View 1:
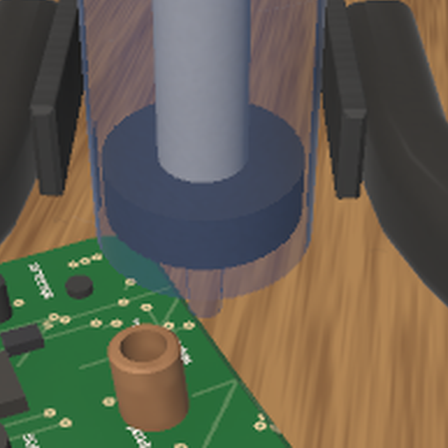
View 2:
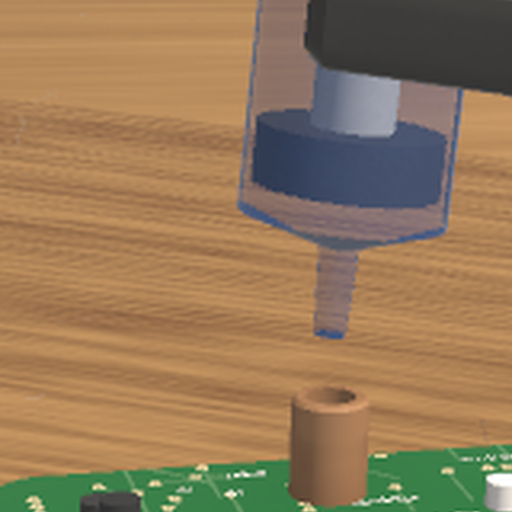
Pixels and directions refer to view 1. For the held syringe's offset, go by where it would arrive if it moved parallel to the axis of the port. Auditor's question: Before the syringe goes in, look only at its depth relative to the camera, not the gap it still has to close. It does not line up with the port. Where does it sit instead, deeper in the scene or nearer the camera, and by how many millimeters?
Deeper in the scene, 1 mm

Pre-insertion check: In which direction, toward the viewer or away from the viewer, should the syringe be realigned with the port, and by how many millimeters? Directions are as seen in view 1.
Toward the viewer, 1 mm

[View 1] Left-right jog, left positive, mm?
7 mm

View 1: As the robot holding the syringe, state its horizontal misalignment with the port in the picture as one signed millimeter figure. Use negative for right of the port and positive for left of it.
-7 mm

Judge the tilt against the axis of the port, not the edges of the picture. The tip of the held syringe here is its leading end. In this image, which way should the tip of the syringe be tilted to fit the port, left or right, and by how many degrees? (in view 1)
Right, 3.6 degrees

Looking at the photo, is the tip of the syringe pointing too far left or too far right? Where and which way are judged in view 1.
It's pointing too far left.

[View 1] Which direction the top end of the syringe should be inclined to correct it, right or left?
It should be inclined to the left.

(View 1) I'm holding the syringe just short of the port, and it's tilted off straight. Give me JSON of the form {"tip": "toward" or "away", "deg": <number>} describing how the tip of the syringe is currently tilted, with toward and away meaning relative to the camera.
{"tip": "away", "deg": 4.1}

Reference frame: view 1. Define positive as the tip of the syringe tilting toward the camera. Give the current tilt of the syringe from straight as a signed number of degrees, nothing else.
-4.1
